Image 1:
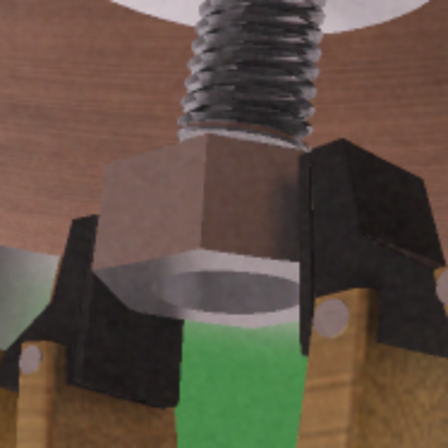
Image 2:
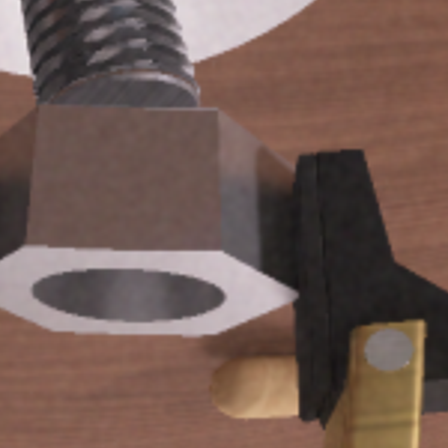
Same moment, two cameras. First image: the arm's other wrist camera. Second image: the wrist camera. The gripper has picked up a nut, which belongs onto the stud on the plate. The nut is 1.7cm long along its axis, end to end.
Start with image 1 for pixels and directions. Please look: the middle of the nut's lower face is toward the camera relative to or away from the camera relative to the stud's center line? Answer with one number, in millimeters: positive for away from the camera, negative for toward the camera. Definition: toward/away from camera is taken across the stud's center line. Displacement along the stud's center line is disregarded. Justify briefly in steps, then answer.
Image 1: leading end at (234, 188), stud at (241, 148)
Image 2: leading end at (132, 165), stud at (122, 120)
Let g be the gap along the axis, d the offset away from image 1's camera, and s the offset to the right in image 1
s ≈ -0.2 mm
In image 1 it looks 6.2 mm out along the axis: 0.97 g + 0.26 d = 6.2
In image 2 it looks 0.0 mm across the axis (right is positive): 0.74 d - 0.68 s = 0.0
Solving: g = 6.4 mm, d = -0.2 mm
So: -0.2

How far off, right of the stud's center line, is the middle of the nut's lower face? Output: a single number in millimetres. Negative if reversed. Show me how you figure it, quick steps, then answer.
Leading end at (234, 188), stud at (241, 148)
Gap along the axis ≈ 6.5 mm
Pushed straight on, it lands at (240, 147)
Its miss has a component of 1.3 px left
Scale that way ≈ 6.96 px/mm
Offset = 1.3 / 6.96 = 0.2 mm
So: -0.2

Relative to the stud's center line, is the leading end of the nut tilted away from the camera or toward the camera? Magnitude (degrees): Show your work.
If it were straight, the nut would be seen about 78° from end-on
It's seen about 65° from end-on
Its tail end leans 78 - 65 = 13° toward the camera, so its leading end points away from the camera
So: Away, 13°
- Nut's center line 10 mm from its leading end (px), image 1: (231, 249)
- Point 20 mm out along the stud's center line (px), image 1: (221, 275)
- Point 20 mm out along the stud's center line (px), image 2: (156, 262)
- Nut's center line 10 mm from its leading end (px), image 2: (130, 241)
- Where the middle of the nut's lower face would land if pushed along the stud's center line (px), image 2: (122, 121)
